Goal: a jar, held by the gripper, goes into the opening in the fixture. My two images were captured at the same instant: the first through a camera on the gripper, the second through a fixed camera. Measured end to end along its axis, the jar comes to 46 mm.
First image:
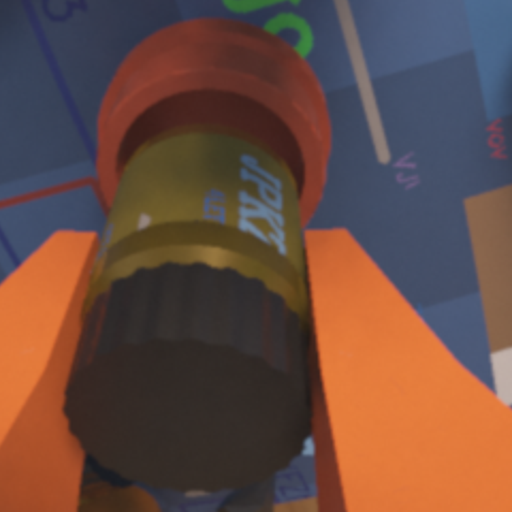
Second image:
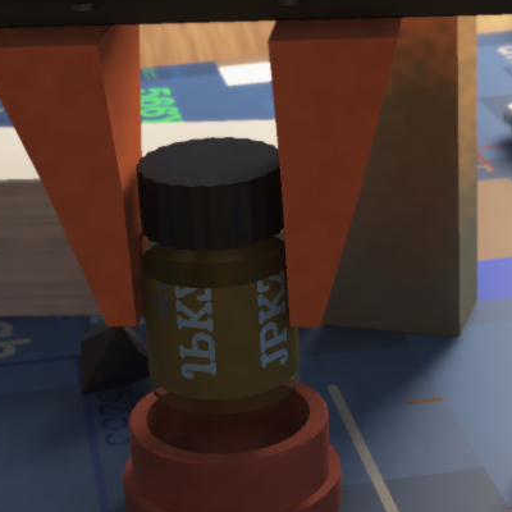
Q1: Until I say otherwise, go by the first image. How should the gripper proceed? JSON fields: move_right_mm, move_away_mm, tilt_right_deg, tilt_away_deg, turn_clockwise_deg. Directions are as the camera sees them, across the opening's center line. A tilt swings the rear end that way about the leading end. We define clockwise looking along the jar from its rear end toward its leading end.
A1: {"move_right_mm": -0.1, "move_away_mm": -0.6, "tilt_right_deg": 0, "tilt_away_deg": 0, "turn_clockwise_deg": 0}
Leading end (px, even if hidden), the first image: (208, 197)
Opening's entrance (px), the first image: (209, 176)
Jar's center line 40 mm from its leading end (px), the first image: (190, 387)
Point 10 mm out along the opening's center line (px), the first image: (206, 209)
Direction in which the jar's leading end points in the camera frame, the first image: [-0.02, -0.39, 0.92]
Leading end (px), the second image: (225, 389)
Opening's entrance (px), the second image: (227, 413)
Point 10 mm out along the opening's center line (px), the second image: (224, 366)
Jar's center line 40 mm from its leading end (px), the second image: (212, 190)
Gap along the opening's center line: 6 mm
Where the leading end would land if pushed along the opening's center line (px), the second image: (227, 415)
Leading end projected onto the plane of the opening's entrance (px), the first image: (210, 179)
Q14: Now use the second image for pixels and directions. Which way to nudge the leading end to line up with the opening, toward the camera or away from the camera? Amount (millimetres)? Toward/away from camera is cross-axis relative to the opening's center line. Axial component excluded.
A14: Away, 1 mm
